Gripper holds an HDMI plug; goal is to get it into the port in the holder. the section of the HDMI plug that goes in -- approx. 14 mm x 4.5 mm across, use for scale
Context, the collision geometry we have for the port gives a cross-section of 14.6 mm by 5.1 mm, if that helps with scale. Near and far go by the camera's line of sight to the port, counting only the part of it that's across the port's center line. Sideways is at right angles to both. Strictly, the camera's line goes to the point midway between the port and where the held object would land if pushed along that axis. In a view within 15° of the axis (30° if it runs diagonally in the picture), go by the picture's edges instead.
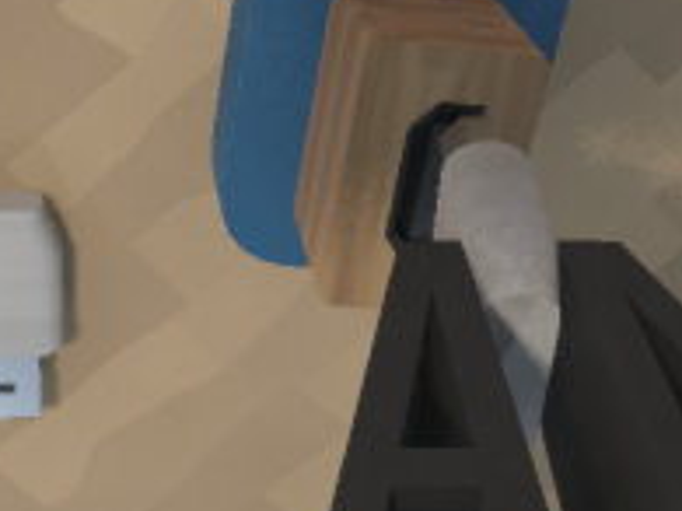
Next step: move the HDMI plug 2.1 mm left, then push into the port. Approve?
No. Swing the HDMI plug's rear end 7° right and 6° to the near side, pivoting on its tip. Roll it 8° clockwise, as seen from its rear end. Then make that move, and guide it straight in.
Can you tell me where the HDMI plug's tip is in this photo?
(457, 184)
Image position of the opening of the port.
(430, 186)
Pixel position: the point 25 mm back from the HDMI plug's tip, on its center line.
(506, 362)
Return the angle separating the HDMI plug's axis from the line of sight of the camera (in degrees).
34°
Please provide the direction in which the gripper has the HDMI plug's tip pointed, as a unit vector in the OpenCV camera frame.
[0.00, -0.61, 0.80]
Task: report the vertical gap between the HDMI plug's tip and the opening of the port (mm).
1.2 mm
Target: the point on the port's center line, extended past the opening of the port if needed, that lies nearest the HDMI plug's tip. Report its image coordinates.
(433, 191)
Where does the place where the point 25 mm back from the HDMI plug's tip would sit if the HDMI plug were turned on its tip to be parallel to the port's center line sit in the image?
(532, 320)
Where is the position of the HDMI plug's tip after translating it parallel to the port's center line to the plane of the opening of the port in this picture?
(454, 178)
